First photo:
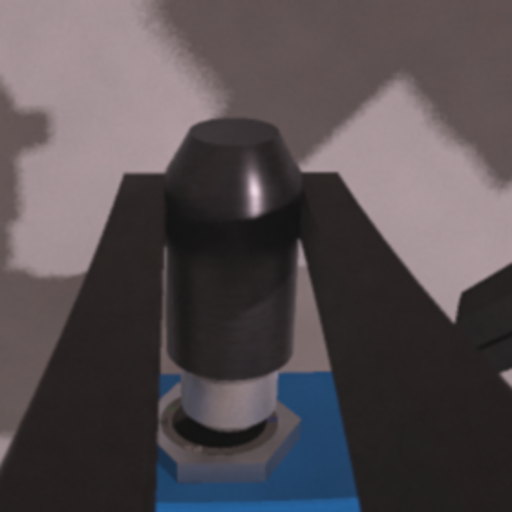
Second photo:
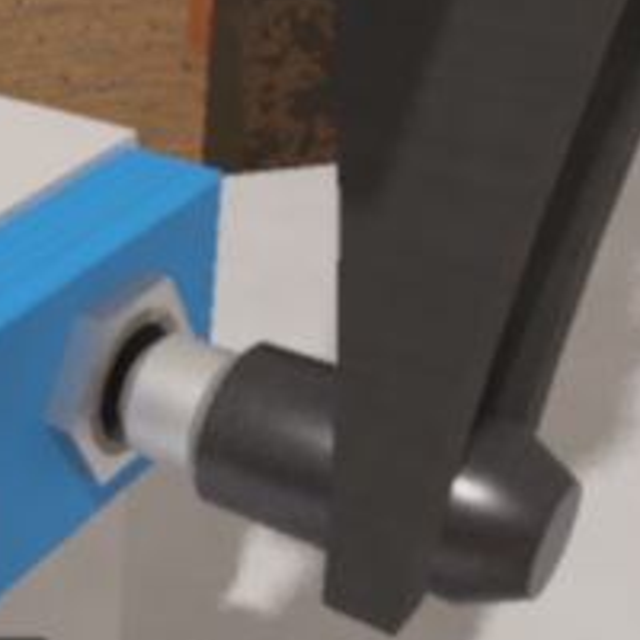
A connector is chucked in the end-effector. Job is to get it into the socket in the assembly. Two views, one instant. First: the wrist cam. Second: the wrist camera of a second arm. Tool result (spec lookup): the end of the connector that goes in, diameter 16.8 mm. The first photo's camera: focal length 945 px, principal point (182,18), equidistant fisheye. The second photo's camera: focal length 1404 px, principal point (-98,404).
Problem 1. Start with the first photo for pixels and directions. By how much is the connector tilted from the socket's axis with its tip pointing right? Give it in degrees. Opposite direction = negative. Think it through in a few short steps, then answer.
Tip at (228,412)
50 mm back along its center line: (233,151)
If it were straight, that would be at (234,151)
The difference has a component of 0.2 px left
At about 6.32 px/mm, that's 0.2 / 6.32 = 0.0 mm
Its rear end leans asin(0.0 / 50) = 0° that way
Final answer: 0

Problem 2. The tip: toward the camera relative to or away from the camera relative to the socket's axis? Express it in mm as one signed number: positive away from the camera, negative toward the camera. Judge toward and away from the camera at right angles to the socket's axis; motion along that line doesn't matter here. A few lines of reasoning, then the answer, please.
The first photo: tip at (228,412), socket at (219,420)
The second photo: tip at (145,388), socket at (135,382)
Let g be the gap along the axis, d the offset away from the first photo's camera, and s the offset to the right in the first photo
s ≈ 1.6 mm
In the first photo it looks 1.6 mm out along the axis: 0.81 g + 0.58 d = 1.6
In the second photo it looks 0.2 mm across the axis (down is positive): 0.83 d + 0.56 s = 0.2
Solving: g = 2.6 mm, d = -0.8 mm
Final answer: -0.8

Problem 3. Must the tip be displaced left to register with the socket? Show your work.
Tip at (228,412), socket at (219,420)
Gap along the axis ≈ 2.5 mm
Pushed straight in, it lands at (228,423)
Its miss has a component of 8.9 px right
Scale that way ≈ 5.57 px/mm
Offset = 8.9 / 5.57 = 1.6 mm
Final answer: yes
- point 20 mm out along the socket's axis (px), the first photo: (221,327)
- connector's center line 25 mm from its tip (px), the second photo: (319,453)
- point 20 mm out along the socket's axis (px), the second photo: (269,432)
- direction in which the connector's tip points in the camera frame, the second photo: [-0.75, -0.33, 0.57]
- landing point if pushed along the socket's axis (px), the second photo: (129,381)
